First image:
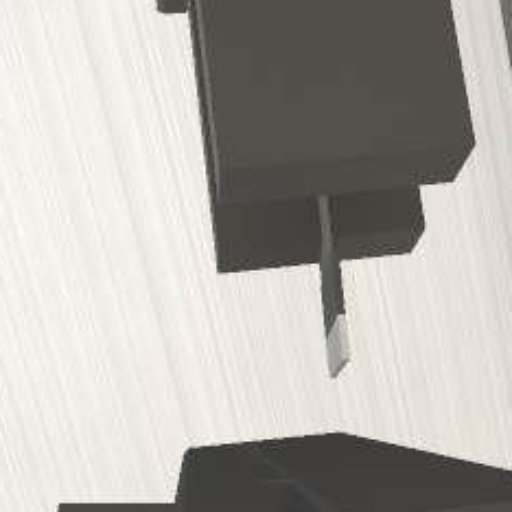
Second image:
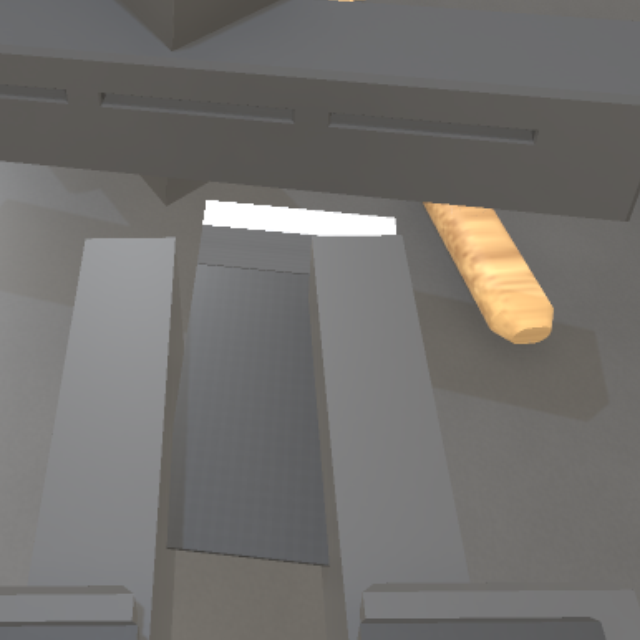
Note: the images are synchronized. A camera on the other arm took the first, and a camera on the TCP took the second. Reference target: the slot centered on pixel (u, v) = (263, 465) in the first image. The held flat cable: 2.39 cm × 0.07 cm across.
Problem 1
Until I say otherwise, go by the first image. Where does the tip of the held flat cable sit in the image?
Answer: [338, 369]
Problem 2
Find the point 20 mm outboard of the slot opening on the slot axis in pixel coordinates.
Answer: [242, 233]
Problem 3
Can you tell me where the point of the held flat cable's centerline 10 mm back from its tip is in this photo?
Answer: [328, 269]
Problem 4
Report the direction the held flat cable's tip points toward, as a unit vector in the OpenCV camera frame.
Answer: [0.10, 0.98, -0.18]
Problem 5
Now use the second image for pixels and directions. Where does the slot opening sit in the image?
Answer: [195, 108]
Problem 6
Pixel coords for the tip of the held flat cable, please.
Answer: [300, 210]
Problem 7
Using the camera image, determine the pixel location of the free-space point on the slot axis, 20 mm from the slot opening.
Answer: [163, 225]
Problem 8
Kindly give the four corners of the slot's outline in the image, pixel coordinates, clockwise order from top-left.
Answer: [100, 94], [292, 110], [291, 121], [101, 105]
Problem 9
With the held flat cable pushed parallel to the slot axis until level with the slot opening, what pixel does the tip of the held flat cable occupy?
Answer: [305, 168]
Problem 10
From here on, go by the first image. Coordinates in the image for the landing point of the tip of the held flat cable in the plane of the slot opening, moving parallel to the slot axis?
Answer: [346, 447]
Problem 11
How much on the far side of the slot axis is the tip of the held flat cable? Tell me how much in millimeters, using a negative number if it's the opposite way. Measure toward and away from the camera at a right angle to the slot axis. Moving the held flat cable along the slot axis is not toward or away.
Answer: +15.3
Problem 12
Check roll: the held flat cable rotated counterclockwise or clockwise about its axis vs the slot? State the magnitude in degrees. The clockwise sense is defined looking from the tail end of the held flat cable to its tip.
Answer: 3° clockwise
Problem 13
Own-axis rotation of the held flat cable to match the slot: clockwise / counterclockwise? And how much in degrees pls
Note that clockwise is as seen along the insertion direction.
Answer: 3° counterclockwise
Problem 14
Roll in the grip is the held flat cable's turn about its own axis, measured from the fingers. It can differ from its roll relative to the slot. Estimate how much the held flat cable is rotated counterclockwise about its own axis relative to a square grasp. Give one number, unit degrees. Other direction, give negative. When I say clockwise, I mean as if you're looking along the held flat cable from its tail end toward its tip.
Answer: -3
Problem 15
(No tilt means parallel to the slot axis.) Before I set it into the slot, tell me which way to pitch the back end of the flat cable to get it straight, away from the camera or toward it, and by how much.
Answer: Toward the camera by 3°
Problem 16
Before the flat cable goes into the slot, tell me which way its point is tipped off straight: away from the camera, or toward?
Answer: Toward
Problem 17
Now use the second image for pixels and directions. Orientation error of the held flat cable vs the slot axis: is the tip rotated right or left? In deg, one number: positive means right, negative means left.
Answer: -3
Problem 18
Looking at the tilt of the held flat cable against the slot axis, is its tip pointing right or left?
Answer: Left
